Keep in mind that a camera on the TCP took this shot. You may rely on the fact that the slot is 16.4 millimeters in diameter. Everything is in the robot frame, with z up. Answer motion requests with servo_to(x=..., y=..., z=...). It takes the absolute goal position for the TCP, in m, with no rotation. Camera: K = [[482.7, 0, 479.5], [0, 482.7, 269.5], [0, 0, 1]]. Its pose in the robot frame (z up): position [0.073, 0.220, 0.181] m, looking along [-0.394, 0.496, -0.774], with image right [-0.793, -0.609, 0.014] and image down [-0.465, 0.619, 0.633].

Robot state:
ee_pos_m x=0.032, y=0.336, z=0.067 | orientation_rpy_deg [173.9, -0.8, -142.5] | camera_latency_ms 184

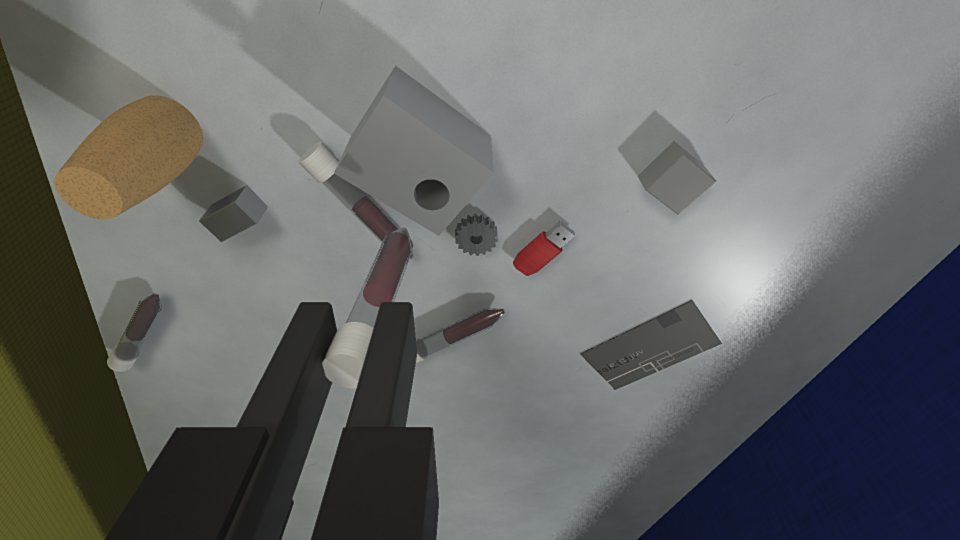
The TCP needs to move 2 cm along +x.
servo_to(x=0.052, y=0.336, z=0.067)
